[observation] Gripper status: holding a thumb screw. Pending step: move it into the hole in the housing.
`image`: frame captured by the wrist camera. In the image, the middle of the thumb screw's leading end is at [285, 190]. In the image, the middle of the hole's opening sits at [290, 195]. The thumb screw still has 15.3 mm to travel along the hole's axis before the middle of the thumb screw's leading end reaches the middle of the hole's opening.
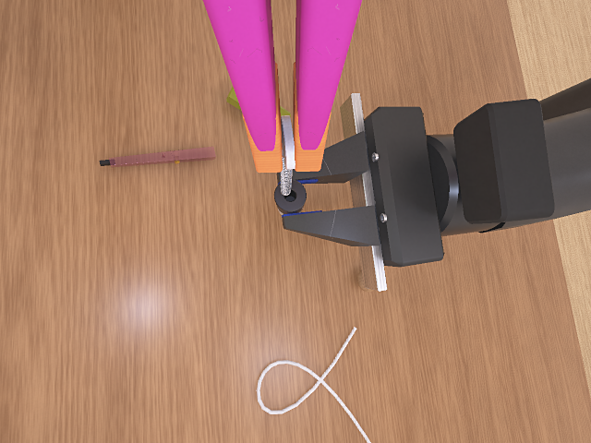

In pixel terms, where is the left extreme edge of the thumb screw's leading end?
[280, 190]
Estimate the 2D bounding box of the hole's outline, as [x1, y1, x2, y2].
[284, 189, 296, 201]
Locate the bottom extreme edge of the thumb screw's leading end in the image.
[285, 195]
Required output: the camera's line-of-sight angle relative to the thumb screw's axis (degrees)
25.2°
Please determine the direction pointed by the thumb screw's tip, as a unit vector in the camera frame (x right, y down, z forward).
[-0.05, 0.33, 0.94]
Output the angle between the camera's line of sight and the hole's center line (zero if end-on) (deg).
8.4°
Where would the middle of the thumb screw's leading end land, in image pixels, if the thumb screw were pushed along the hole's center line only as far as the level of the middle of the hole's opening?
[286, 195]
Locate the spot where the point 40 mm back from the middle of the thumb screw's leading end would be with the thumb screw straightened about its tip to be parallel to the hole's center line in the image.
[284, 172]
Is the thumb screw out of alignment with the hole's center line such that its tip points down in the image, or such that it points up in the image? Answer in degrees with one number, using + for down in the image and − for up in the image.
+16.0
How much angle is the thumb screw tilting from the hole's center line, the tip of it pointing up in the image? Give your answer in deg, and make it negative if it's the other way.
-16.0
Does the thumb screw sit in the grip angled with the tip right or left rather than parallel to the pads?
left
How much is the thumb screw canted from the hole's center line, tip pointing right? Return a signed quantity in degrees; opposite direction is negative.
-1.5
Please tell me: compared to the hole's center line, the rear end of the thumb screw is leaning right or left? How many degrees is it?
right, 1.5°
